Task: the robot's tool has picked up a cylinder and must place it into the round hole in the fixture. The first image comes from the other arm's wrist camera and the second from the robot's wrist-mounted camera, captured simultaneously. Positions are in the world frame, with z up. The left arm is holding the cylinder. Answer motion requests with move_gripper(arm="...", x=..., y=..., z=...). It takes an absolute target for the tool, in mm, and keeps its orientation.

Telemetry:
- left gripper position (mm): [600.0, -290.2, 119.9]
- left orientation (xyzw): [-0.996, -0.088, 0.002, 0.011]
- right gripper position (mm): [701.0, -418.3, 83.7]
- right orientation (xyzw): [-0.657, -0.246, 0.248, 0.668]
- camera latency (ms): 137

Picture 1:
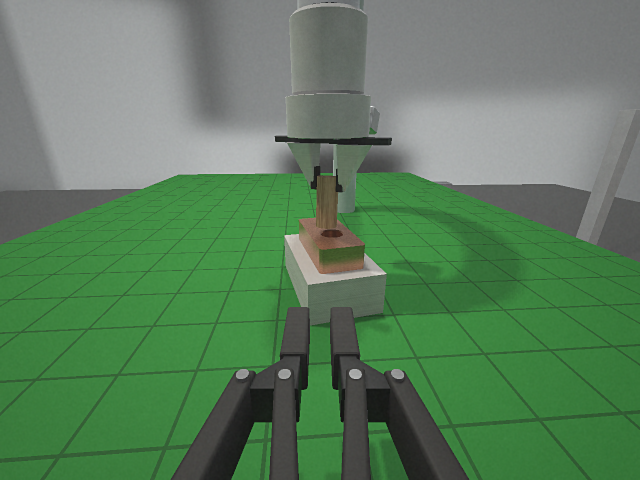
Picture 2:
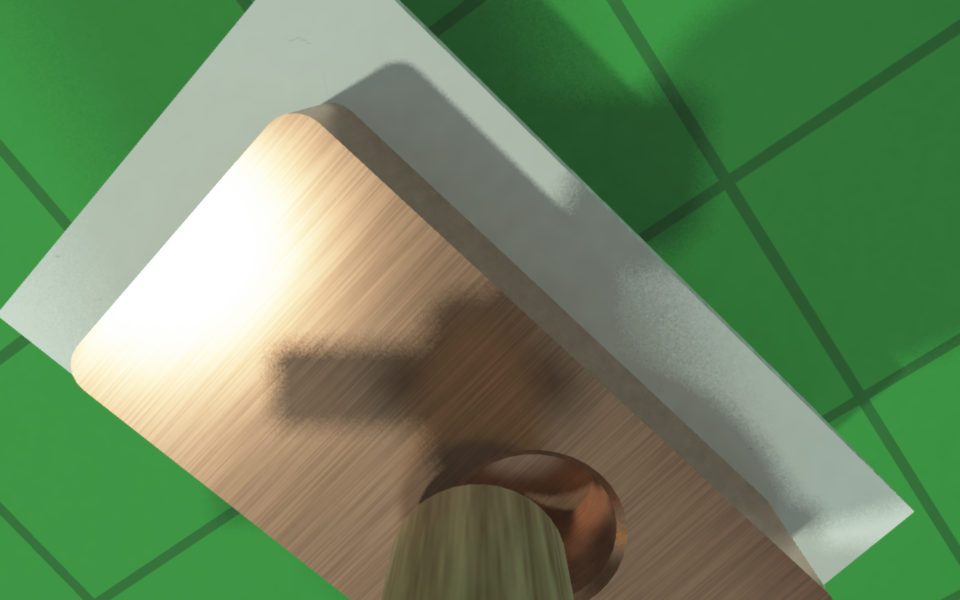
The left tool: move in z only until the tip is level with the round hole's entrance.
move_gripper(arm="left", x=600.0, y=-290.2, z=113.2)
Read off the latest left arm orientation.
[-0.996, -0.088, 0.002, 0.011]
